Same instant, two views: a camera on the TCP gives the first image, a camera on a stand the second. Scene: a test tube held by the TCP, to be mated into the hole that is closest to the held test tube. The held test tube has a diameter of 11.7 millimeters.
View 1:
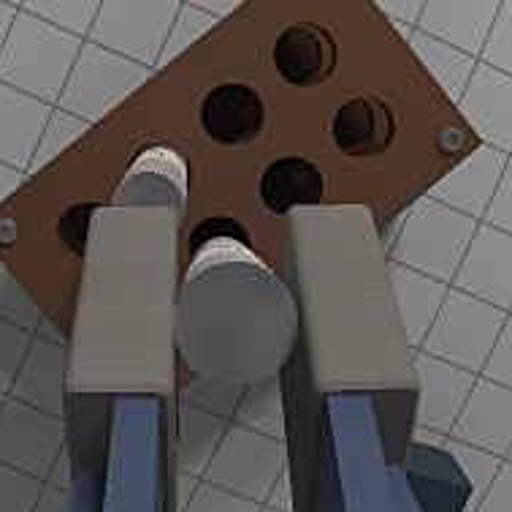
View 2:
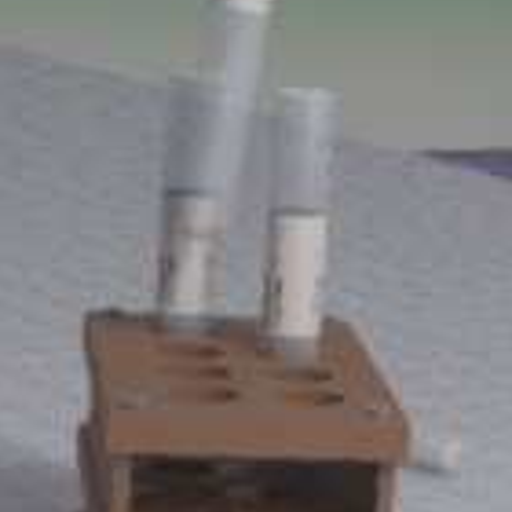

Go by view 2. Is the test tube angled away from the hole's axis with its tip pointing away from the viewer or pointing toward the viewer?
away

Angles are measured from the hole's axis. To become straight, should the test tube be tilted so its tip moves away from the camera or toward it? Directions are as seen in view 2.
It should be tilted so its tip moves toward the camera.

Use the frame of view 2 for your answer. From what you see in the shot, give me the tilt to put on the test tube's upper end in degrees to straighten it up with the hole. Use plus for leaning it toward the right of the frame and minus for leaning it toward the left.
-7°

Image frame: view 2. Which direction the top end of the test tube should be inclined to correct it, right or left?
It should be inclined to the left.
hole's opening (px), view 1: (218, 247)
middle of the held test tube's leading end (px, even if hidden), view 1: (222, 267)
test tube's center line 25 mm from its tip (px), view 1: (224, 275)
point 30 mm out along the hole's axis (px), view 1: (223, 275)
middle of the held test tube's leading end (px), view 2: (196, 239)
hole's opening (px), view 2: (189, 351)
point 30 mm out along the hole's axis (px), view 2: (198, 203)
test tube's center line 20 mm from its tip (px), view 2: (214, 143)
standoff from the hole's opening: 22.7 mm
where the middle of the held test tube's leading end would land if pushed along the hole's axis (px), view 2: (189, 351)
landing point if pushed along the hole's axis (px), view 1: (219, 247)

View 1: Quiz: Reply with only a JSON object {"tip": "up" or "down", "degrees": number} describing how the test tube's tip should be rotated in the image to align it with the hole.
{"tip": "up", "degrees": 8}
